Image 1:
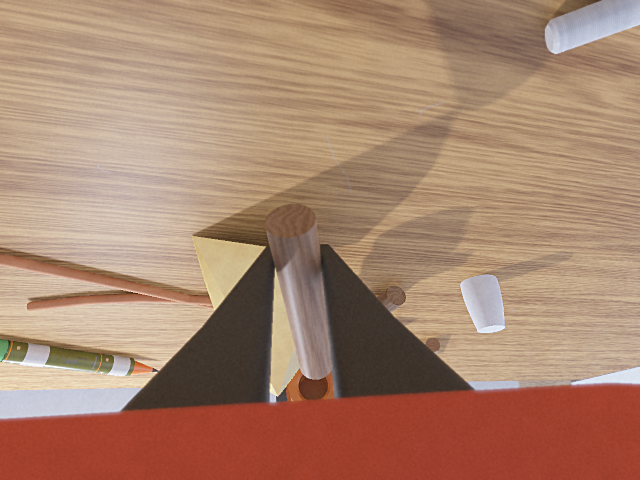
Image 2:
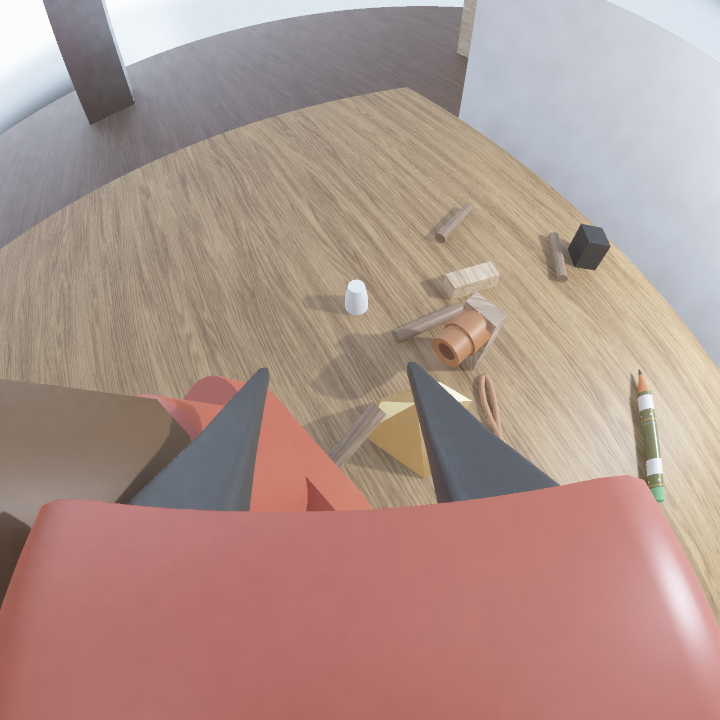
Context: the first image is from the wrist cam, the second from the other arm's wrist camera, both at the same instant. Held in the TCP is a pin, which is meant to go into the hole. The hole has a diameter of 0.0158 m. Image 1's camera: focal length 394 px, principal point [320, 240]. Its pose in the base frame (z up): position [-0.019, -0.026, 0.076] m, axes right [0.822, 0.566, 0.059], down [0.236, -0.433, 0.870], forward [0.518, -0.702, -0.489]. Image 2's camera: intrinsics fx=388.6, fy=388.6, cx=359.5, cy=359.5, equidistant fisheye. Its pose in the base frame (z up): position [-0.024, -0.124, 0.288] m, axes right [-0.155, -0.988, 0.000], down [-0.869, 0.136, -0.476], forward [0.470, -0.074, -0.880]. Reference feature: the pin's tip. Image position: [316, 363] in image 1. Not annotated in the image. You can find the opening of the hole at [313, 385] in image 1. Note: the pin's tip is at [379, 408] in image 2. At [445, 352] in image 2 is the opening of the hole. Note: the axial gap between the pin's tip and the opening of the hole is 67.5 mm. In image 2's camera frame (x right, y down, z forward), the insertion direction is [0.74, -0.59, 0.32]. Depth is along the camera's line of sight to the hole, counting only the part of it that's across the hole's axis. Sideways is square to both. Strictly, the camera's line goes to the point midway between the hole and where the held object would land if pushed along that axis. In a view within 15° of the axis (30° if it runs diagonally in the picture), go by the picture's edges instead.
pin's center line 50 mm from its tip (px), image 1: [300, 278]
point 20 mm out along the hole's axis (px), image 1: [313, 378]
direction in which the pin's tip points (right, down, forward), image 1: [0.08, 0.71, 0.70]
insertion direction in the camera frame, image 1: [-0.02, 0.49, 0.87]
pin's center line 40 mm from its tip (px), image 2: [341, 453]
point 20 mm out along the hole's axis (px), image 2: [427, 368]
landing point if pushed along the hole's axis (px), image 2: [445, 350]
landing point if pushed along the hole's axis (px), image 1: [314, 391]
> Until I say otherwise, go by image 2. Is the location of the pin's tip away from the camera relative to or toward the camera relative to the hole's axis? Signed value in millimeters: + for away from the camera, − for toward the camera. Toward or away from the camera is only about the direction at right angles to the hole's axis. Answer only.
-3
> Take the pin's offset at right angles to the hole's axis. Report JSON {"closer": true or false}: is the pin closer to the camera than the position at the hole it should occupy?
{"closer": true}
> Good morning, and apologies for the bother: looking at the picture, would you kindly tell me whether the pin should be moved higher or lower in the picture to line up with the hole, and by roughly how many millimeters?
Lower, by 1 mm
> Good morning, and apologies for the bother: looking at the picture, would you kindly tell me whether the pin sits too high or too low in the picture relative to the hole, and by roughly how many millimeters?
Too high, by 1 mm
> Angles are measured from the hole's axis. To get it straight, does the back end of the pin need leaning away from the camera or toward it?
Toward the camera
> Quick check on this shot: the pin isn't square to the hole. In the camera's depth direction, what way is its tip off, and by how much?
Toward the camera, 15°
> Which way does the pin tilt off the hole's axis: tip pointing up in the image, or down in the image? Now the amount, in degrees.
up, 9 deg
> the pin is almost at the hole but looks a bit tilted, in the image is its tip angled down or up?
its tip is angled up.
